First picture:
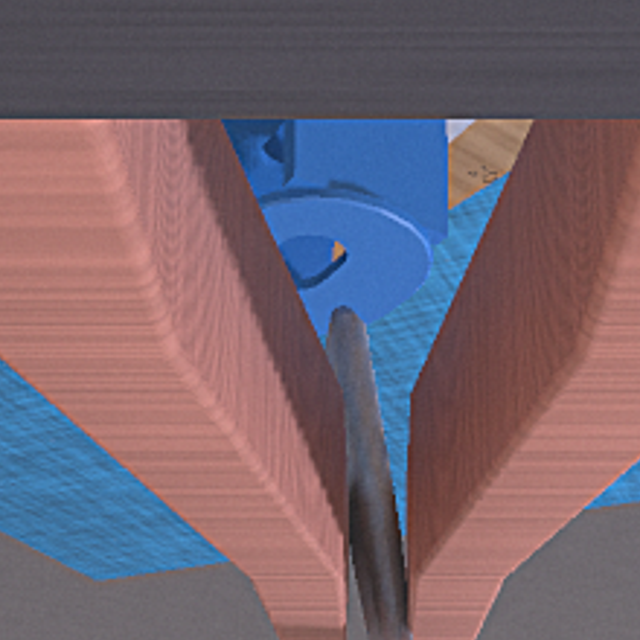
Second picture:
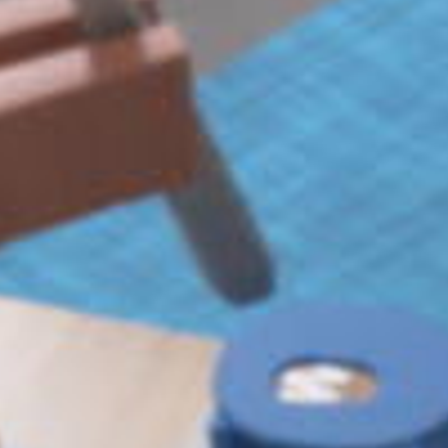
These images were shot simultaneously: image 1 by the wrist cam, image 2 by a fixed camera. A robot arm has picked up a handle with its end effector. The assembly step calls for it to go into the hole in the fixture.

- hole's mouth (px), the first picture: x=301, y=263
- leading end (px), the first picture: x=340, y=322
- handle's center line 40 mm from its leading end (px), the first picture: x=379, y=566
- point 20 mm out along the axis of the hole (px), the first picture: x=299, y=392
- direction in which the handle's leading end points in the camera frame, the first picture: [-0.13, -0.85, 0.51]
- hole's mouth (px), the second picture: x=325, y=381
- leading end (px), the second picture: x=254, y=298
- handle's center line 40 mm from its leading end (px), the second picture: x=140, y=76
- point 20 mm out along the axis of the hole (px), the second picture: x=315, y=271
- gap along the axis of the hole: 13.5 mm
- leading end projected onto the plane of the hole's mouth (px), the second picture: x=262, y=371
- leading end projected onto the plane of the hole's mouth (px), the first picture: x=341, y=233
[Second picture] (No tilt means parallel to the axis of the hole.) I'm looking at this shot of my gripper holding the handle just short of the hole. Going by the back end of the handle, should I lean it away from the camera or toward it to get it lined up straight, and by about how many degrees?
Toward the camera, 3°
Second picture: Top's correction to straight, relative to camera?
3° toward the camera.
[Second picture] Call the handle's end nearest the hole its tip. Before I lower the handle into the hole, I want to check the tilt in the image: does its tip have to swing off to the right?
No
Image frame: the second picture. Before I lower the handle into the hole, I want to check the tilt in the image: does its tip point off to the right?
Yes
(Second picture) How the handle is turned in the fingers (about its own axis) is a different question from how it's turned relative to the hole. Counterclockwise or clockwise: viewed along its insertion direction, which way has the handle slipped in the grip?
It has slipped clockwise in the grip.
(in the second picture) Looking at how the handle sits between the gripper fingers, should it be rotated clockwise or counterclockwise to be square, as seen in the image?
Counterclockwise
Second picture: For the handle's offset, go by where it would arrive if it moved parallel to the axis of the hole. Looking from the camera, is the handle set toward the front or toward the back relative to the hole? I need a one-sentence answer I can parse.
It is set toward the back.
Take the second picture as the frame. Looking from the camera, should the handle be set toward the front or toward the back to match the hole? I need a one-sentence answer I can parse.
It should be set toward the front.
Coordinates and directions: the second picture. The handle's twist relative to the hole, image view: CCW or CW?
CCW
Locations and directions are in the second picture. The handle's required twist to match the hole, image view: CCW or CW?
CW
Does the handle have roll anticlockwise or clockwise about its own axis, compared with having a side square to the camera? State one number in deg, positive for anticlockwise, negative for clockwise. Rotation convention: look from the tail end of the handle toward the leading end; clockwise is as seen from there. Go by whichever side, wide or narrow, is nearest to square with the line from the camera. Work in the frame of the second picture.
-9
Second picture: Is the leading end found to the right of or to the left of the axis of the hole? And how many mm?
left, 8.8 mm
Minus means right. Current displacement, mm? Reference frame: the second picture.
8.8 mm
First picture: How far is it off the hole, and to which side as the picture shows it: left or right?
5.4 mm to the right
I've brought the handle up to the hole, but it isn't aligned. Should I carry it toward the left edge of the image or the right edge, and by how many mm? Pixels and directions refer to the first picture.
The left edge, 5.4 mm
